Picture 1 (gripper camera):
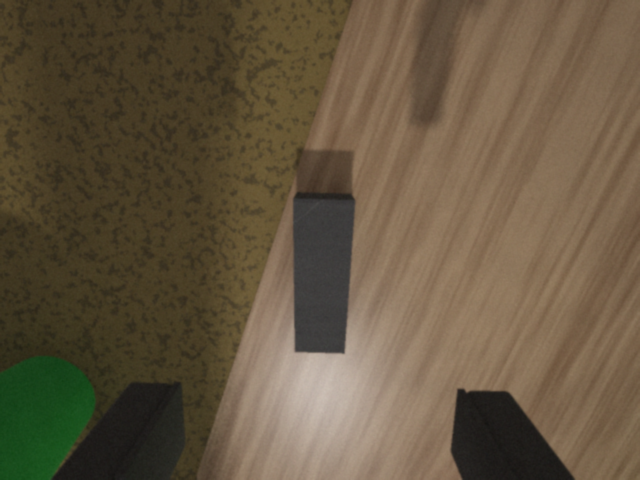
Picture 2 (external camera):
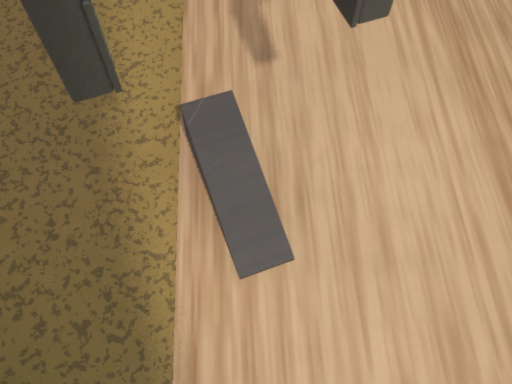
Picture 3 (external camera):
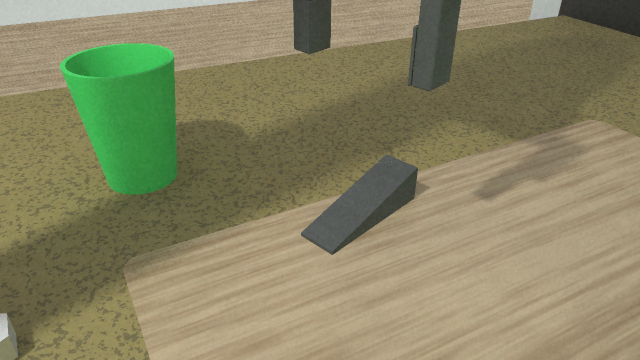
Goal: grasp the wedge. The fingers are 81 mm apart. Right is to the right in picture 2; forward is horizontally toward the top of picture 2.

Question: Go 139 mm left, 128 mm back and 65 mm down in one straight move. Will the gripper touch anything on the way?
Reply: Yes.
